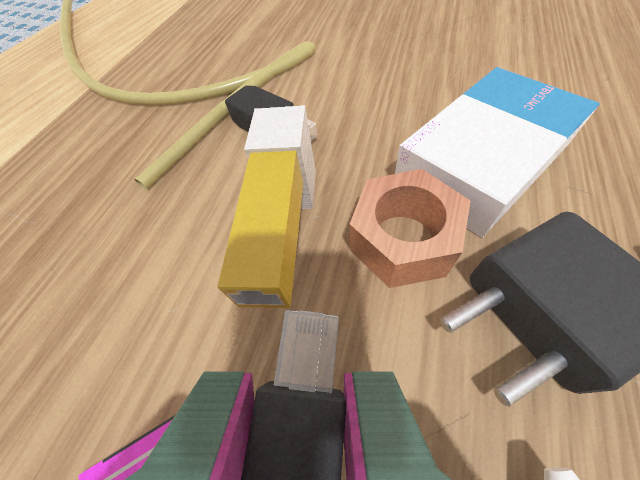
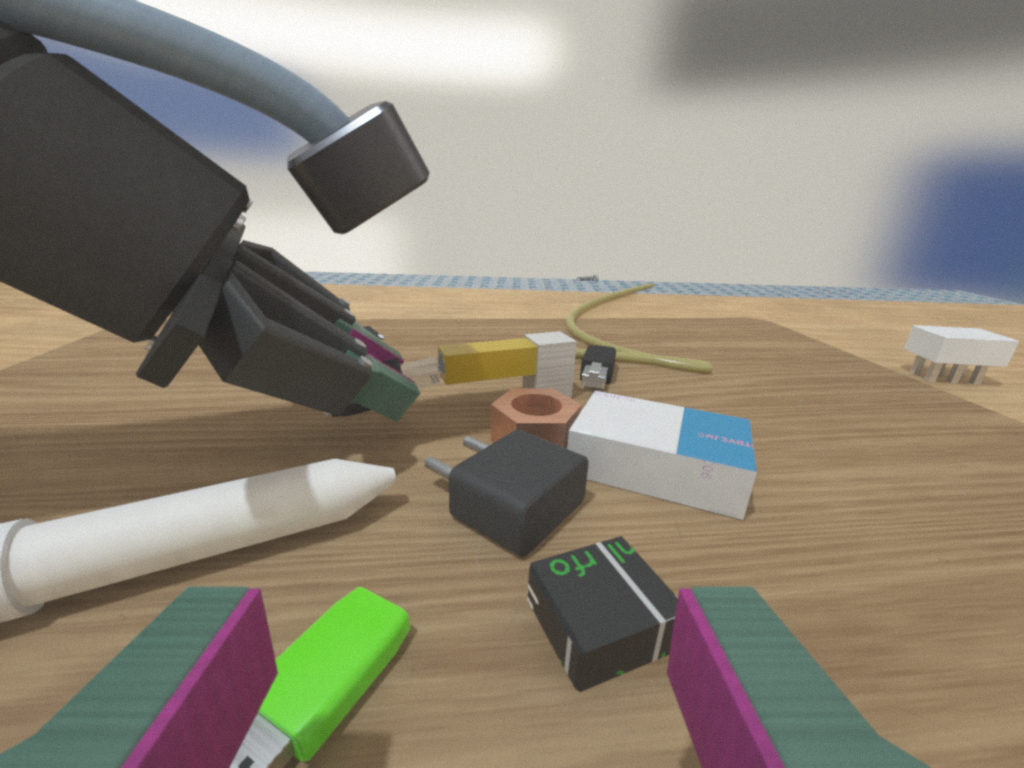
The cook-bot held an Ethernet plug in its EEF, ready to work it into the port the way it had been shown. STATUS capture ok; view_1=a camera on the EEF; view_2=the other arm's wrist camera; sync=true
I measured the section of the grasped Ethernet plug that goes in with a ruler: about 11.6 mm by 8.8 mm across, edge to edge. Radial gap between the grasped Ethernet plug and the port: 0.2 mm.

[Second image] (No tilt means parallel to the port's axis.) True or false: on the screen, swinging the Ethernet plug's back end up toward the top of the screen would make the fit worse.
False
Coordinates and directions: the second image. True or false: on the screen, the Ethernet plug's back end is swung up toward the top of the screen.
False
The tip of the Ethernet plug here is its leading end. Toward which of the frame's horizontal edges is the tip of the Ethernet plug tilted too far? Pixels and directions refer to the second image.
Toward the top edge
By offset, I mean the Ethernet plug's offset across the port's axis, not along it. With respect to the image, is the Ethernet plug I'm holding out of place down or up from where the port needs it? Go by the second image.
down
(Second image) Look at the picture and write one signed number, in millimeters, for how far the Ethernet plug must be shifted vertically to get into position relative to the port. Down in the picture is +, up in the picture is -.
-2 mm
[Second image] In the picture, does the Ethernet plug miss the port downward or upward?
It misses downward in the picture.
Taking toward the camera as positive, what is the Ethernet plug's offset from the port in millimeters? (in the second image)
15 mm
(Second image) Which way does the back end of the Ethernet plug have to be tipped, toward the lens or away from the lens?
Toward the lens
